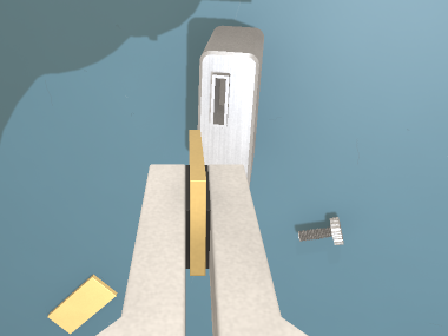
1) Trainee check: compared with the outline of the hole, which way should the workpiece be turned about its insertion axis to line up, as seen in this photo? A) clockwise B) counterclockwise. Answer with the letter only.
A
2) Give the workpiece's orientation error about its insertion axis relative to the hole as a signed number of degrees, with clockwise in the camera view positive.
-2.4°
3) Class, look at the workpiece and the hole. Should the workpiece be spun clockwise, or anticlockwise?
clockwise
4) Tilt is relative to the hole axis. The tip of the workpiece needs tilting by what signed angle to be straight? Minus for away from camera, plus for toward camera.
+17.4°
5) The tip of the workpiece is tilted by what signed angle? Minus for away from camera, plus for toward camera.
-17.4°
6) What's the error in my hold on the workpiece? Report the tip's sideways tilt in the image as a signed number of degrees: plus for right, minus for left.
-5.3°
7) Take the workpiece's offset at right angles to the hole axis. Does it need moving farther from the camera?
Yes.
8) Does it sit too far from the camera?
No.
